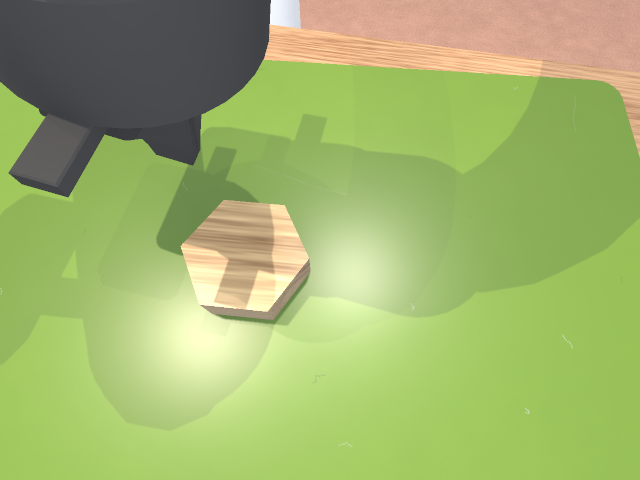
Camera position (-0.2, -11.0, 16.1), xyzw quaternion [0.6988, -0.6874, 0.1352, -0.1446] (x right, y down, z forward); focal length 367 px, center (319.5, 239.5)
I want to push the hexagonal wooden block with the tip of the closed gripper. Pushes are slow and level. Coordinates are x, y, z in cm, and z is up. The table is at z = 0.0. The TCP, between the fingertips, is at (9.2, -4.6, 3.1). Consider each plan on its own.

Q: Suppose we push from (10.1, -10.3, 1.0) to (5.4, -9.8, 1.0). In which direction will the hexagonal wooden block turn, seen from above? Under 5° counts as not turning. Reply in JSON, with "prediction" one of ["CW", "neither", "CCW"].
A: {"prediction": "CW"}

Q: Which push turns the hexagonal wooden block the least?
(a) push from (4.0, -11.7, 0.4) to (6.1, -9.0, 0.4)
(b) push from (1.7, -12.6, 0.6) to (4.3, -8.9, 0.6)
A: (b)

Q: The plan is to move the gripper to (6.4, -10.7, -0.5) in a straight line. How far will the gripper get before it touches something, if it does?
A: About 2.8 cm

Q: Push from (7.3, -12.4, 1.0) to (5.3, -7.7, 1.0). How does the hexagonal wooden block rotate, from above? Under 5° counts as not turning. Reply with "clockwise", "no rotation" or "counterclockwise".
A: no rotation

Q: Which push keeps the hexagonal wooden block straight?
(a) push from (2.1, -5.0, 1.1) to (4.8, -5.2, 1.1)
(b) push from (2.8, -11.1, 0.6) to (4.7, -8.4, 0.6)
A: (b)
